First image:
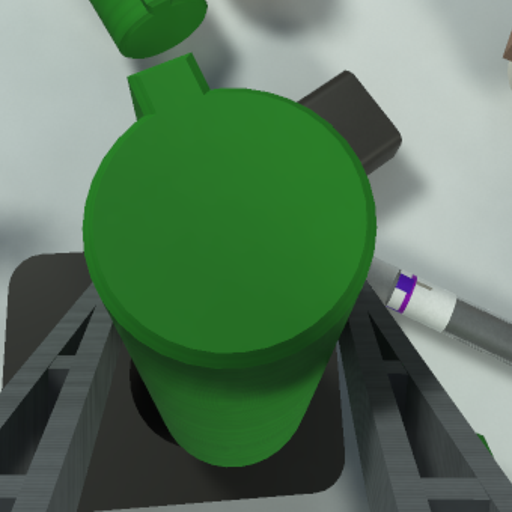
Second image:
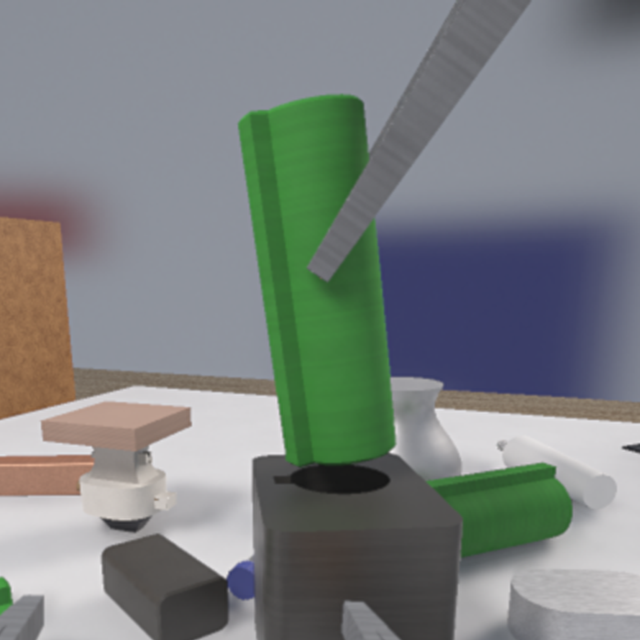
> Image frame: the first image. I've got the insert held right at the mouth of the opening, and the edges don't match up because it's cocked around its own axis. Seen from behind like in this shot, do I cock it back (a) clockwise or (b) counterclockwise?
a
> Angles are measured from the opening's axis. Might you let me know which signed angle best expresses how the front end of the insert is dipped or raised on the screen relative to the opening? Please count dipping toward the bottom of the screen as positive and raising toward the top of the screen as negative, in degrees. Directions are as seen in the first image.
+8°
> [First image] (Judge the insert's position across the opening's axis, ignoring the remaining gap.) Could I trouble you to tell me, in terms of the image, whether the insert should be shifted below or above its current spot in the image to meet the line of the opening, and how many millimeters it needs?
Above, 3.4 mm
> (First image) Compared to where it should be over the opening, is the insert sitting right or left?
right
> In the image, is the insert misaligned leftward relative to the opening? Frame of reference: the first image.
No
